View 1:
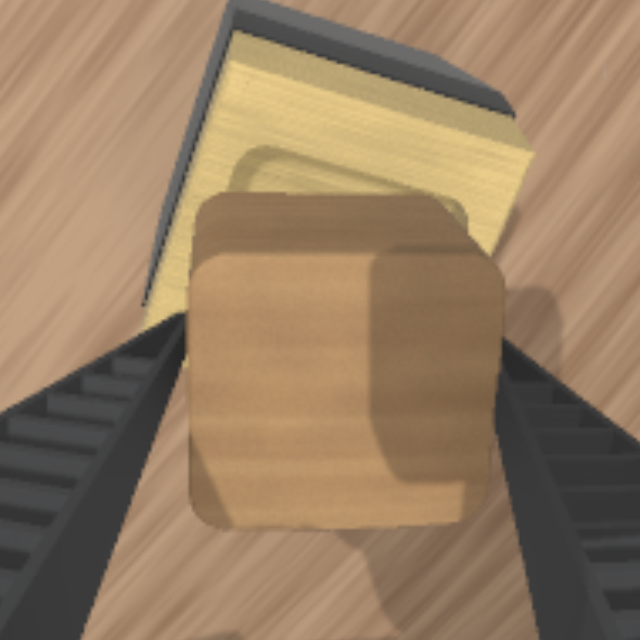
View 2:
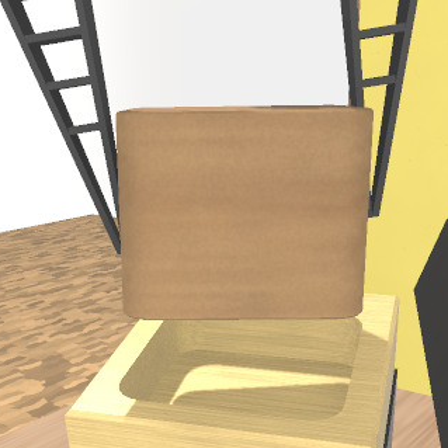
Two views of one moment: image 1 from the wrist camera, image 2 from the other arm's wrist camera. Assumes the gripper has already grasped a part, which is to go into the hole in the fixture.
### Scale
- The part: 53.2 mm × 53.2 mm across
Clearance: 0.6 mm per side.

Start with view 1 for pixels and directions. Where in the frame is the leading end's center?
(321, 314)

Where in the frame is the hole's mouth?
(324, 276)

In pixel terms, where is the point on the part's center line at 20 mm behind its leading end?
(331, 350)

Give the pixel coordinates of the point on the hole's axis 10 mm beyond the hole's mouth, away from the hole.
(326, 298)

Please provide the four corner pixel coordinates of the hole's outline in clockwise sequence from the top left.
(244, 136), (478, 205), (394, 396), (176, 340)

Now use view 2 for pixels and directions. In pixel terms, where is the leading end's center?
(238, 290)

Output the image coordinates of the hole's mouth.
(246, 352)

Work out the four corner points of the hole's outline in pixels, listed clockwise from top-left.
(178, 300), (365, 314), (339, 424), (108, 397)

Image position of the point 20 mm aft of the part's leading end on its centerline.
(239, 209)

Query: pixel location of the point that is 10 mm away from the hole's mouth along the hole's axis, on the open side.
(245, 318)

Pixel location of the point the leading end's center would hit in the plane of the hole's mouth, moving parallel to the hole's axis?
(240, 352)

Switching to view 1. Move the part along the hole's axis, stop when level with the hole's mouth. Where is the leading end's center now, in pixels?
(317, 274)

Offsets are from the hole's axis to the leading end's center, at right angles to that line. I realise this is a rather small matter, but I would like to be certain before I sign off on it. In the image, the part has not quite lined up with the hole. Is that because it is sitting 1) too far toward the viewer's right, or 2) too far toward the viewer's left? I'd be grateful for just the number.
2

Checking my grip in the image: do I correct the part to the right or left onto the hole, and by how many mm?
Right, 1.4 mm

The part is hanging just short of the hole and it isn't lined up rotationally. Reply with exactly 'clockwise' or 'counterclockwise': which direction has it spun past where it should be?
counterclockwise

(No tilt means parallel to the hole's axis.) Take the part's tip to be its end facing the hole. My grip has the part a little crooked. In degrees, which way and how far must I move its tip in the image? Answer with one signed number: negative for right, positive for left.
-4°

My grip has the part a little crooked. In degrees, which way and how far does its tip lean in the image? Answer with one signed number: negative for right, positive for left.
4°

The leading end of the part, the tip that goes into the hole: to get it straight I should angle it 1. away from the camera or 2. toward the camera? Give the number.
2

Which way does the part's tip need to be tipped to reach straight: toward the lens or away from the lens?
Toward the lens, by 10°.

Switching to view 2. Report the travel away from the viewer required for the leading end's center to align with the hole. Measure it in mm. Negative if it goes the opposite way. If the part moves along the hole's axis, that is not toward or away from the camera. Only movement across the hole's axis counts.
-0.5
